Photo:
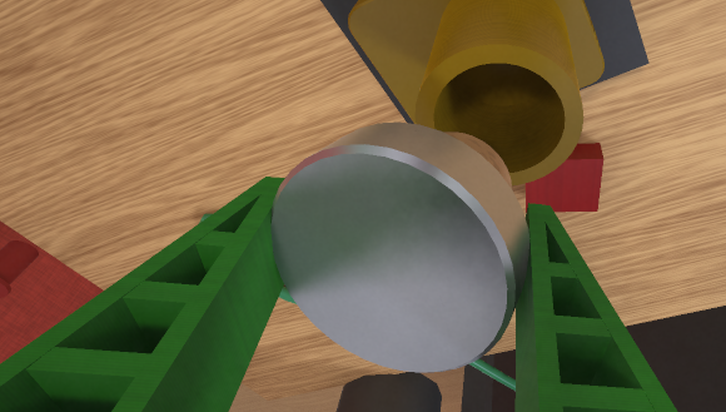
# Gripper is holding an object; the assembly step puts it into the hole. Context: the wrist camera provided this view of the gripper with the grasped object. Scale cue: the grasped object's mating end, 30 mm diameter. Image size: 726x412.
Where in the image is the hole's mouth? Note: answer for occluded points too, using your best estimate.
[499, 123]
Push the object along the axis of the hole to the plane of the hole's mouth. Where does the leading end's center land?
[464, 141]
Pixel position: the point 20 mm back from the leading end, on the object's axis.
[420, 229]
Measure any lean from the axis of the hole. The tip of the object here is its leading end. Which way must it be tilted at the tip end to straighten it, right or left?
left
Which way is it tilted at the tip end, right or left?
right
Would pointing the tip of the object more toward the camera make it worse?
No
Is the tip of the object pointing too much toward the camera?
No
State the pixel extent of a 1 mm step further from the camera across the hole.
3.6
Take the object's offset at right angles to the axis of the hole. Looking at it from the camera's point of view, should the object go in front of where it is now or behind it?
front
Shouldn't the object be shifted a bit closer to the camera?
Yes
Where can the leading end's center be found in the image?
[458, 184]
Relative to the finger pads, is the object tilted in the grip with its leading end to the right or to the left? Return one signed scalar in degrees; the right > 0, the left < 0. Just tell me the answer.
16
